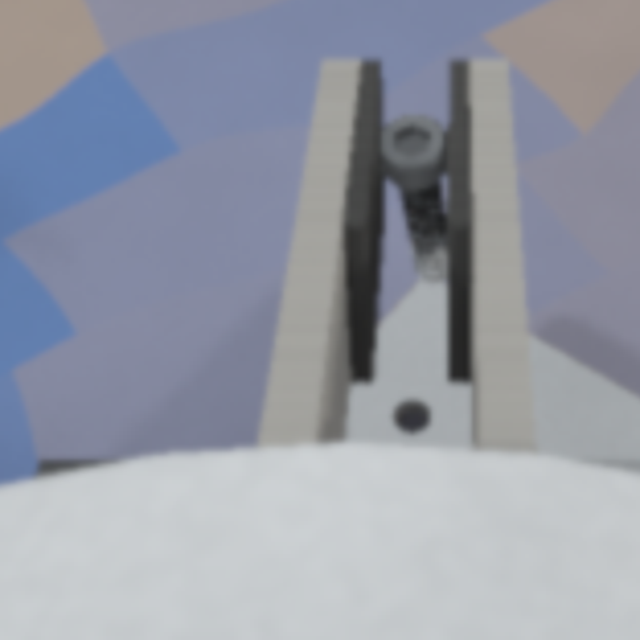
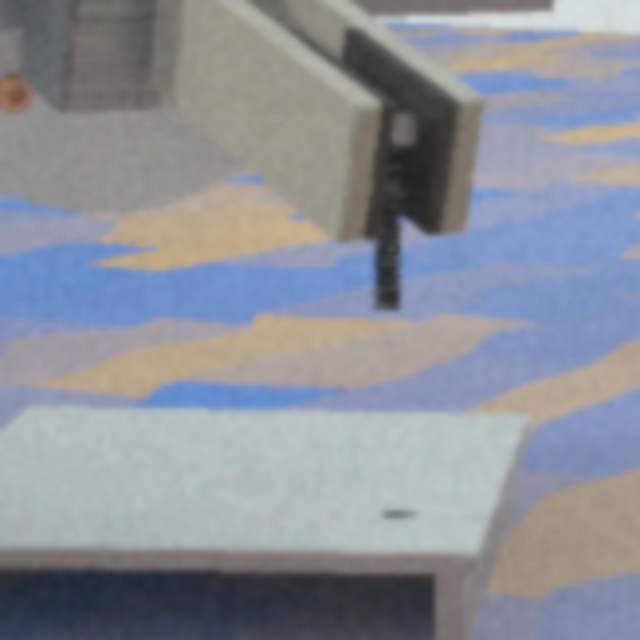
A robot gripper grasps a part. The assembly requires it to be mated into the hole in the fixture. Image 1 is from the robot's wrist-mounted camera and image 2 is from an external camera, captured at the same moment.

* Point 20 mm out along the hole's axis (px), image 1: [407, 312]
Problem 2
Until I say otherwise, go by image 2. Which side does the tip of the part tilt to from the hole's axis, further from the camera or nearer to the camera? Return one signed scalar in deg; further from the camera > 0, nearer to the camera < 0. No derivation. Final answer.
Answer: -8
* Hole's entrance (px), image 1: [412, 416]
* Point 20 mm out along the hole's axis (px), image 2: [397, 341]
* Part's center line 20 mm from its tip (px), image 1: [414, 153]
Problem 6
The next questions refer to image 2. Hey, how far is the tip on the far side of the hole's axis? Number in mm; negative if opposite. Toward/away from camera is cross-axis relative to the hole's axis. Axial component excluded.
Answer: -3.6
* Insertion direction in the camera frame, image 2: [-0.01, 0.98, 0.18]
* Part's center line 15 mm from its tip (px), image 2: [388, 177]
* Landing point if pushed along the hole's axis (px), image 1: [437, 395]
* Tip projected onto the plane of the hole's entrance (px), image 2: [388, 521]
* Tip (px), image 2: [387, 312]
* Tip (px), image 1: [435, 267]
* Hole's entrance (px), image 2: [398, 514]
